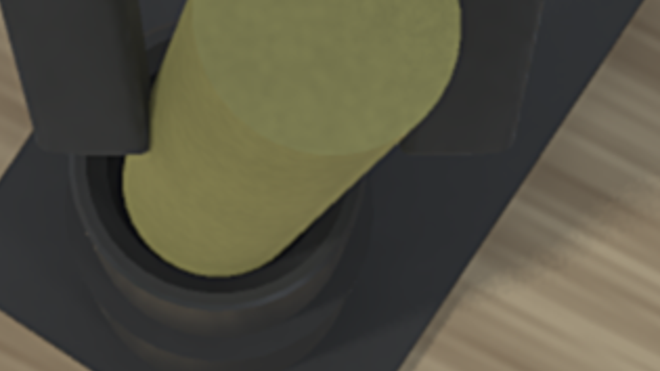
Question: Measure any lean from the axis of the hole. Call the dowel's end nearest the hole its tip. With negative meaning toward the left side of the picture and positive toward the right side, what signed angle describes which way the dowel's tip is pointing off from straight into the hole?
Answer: -7°
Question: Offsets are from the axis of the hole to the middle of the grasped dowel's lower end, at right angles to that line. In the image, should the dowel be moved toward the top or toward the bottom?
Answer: Top
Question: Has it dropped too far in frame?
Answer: Yes
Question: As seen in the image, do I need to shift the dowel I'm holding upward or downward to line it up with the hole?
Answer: upward
